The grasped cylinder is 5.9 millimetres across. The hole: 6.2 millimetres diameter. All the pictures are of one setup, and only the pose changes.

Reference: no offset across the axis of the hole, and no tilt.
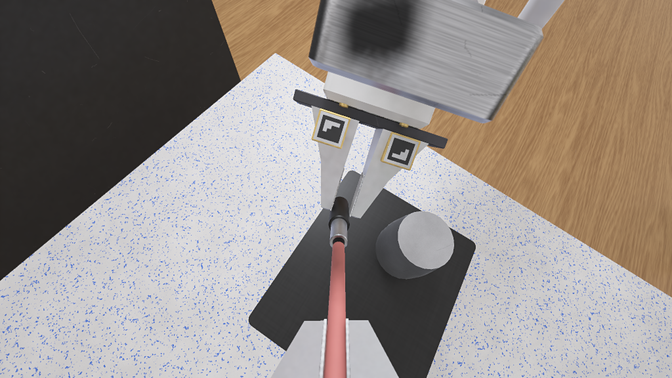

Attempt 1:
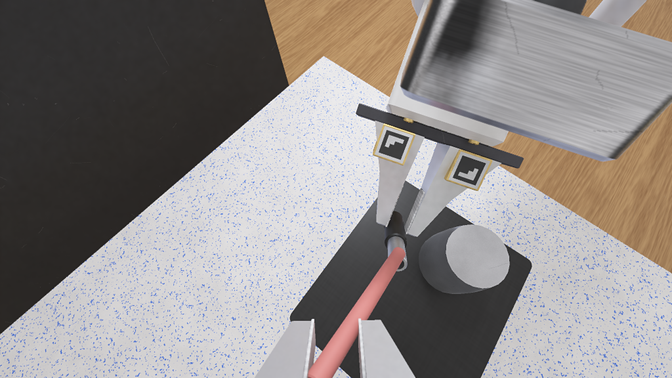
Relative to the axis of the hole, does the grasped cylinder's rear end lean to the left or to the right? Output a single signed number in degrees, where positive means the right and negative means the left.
-22
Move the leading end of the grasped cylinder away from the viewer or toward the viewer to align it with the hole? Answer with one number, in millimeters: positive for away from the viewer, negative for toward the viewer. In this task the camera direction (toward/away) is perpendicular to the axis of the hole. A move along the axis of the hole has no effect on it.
8.1

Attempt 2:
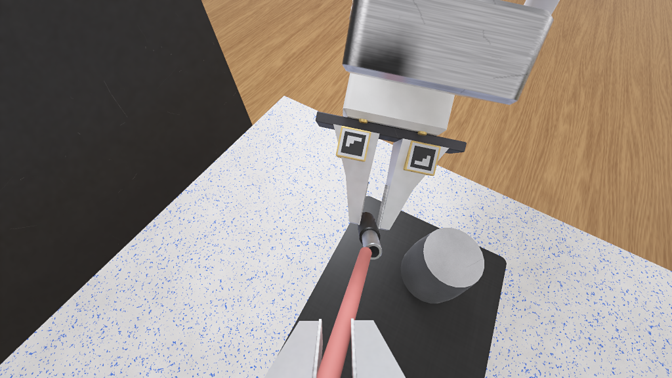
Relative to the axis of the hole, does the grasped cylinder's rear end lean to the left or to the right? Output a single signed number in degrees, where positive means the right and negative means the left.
-14
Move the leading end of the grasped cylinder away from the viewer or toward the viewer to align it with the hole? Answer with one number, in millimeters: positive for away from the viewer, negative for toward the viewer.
2.2

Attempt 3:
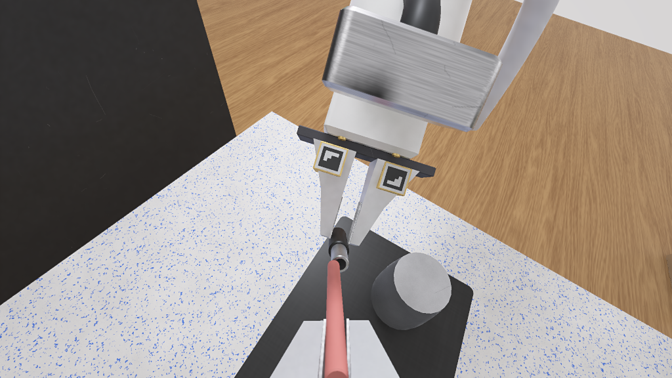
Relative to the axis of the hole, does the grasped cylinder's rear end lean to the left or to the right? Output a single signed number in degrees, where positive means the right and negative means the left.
0
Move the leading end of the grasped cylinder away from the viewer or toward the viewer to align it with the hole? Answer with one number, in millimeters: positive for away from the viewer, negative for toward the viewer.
0.7

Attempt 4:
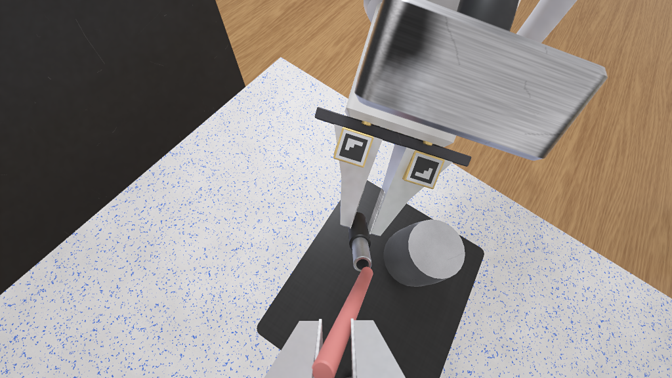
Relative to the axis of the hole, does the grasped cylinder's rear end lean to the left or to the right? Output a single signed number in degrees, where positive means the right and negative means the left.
-12
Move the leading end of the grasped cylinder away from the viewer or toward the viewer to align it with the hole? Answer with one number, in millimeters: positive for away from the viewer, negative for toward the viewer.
-4.1

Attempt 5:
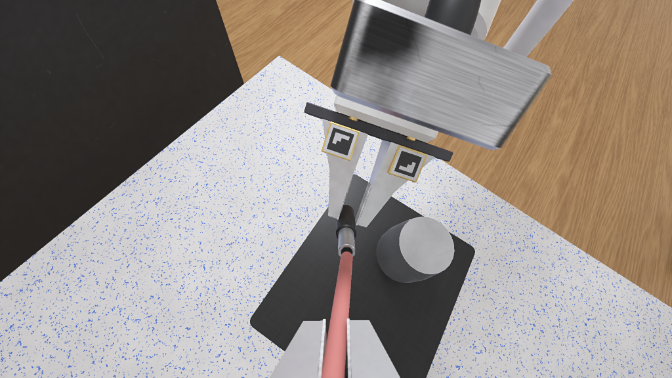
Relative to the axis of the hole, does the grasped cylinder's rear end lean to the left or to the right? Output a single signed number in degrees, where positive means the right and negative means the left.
-4
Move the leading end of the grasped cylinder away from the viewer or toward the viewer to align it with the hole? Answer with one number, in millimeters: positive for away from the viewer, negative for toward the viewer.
1.4

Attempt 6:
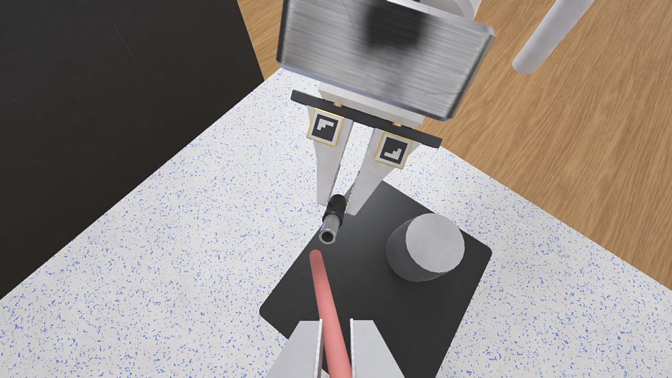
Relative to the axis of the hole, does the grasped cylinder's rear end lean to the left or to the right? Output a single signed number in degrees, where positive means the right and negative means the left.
15
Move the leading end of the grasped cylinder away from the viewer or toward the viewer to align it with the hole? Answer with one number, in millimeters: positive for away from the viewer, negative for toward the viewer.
-5.3
